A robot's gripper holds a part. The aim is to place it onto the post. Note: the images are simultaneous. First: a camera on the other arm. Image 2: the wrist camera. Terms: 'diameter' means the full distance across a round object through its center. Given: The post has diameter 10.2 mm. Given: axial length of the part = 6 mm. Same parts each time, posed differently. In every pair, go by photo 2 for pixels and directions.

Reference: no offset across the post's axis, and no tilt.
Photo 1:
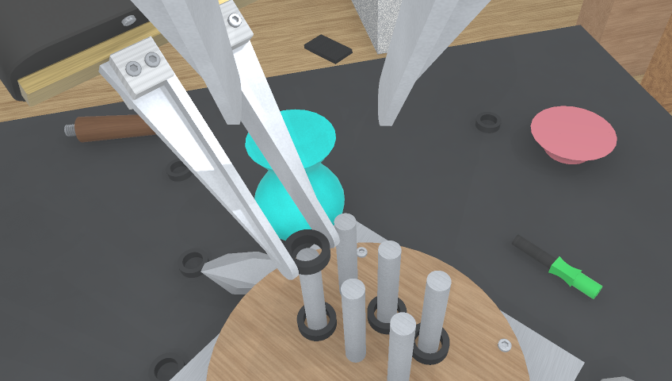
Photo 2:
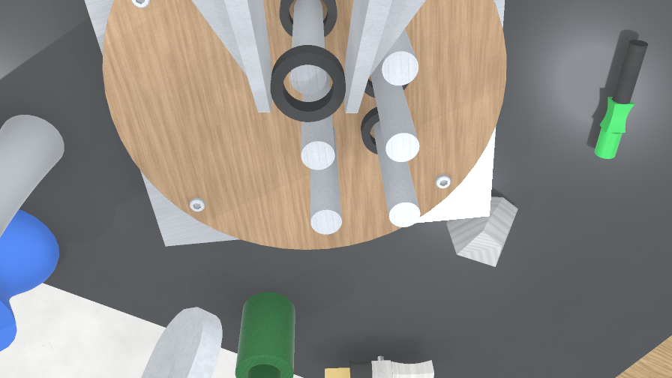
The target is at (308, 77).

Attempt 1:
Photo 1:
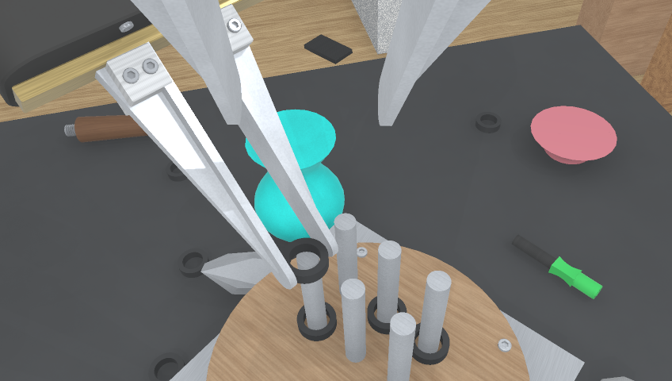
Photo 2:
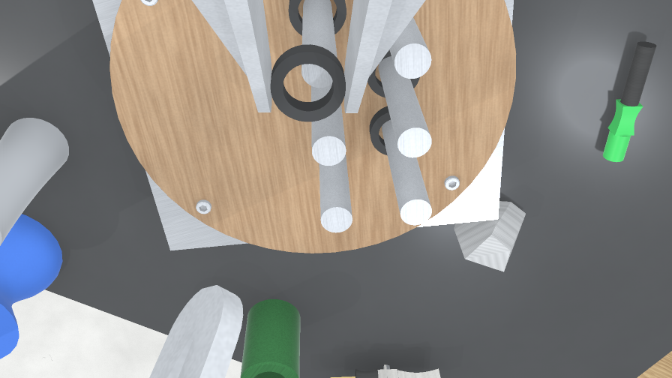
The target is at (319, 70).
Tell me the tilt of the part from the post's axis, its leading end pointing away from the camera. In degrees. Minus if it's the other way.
-0.1
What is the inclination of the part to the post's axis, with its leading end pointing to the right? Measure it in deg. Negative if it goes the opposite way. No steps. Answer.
-0.9
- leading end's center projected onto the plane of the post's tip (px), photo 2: (308, 78)

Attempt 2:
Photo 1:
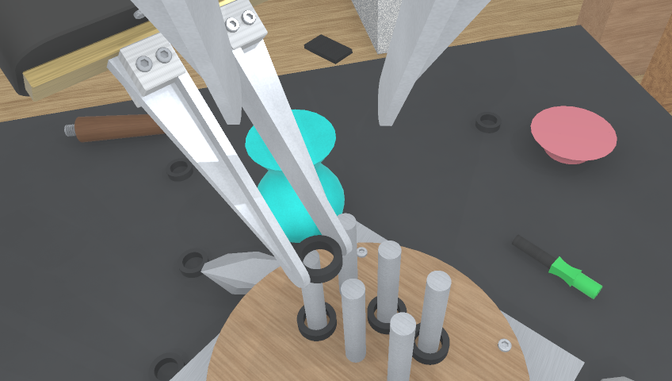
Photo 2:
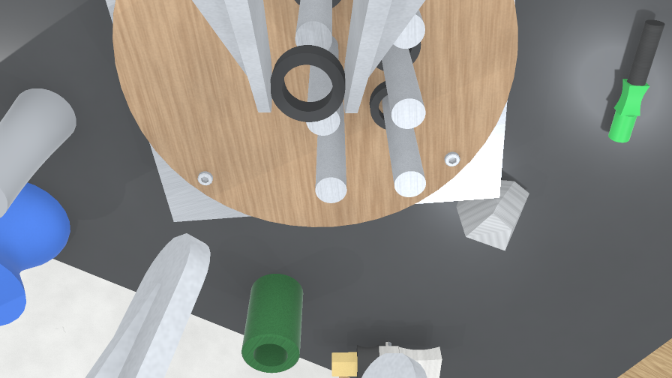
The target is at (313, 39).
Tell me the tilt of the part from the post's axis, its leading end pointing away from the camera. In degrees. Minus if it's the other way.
-0.3
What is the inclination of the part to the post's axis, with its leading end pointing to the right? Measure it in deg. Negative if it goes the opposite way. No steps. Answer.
+2.6
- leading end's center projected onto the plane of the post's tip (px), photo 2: (309, 70)

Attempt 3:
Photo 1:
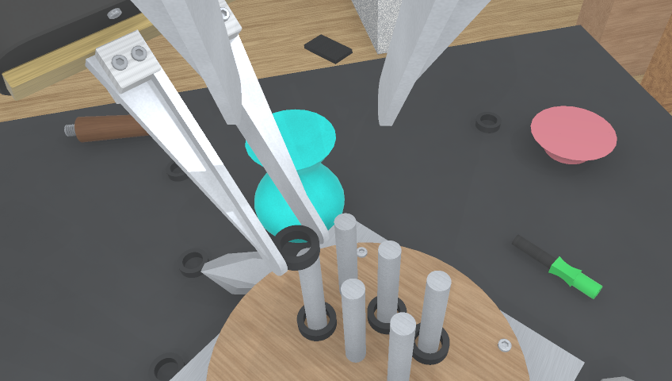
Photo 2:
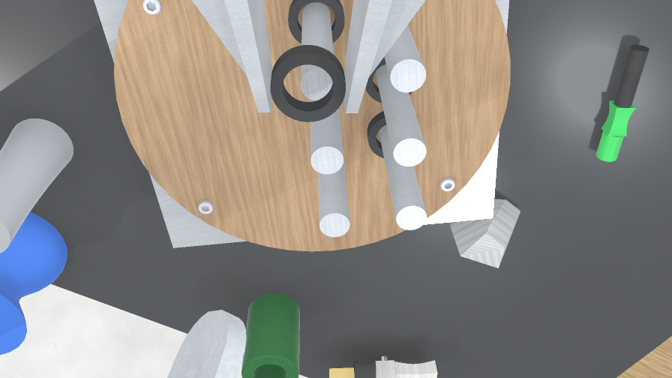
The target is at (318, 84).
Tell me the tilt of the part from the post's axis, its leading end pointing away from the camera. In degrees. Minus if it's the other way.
+0.3
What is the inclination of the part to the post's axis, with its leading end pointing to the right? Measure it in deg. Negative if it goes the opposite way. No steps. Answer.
-0.1
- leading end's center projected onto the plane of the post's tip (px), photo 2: (308, 73)

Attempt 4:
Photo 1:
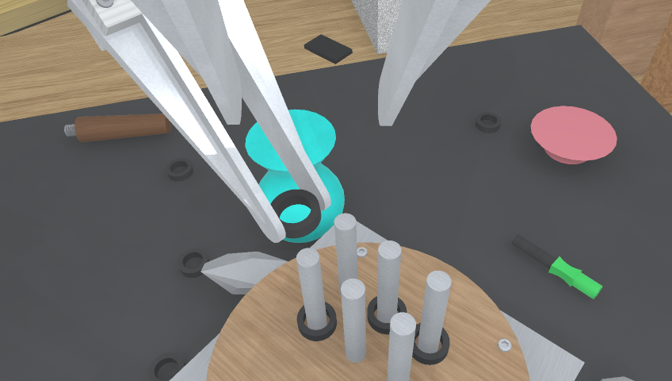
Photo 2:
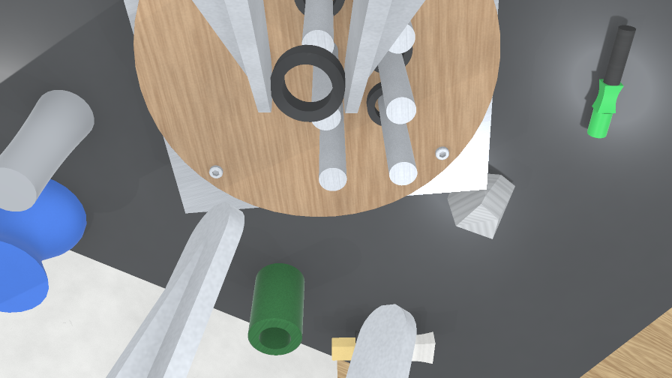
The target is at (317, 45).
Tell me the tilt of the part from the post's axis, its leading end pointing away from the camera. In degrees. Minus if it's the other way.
+0.1
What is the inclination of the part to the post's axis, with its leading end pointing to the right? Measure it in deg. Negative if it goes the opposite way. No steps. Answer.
+4.6
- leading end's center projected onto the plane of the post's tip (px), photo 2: (311, 42)

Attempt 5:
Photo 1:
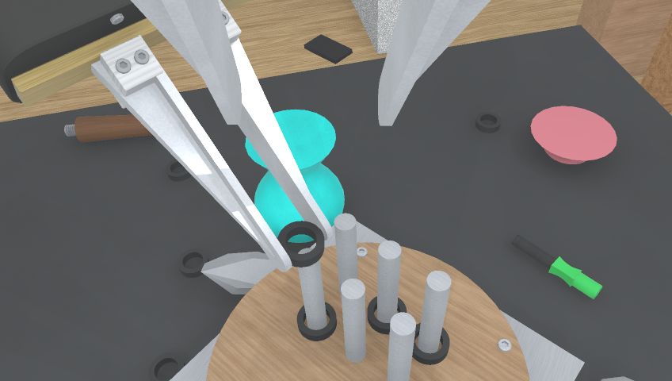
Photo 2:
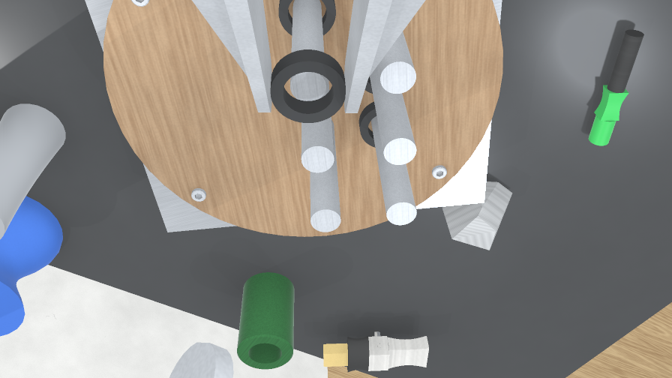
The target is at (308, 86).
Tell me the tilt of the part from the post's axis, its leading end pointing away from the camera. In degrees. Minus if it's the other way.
-6.4
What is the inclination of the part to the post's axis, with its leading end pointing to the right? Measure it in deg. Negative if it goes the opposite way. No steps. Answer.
-0.6
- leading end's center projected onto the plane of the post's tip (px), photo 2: (307, 74)
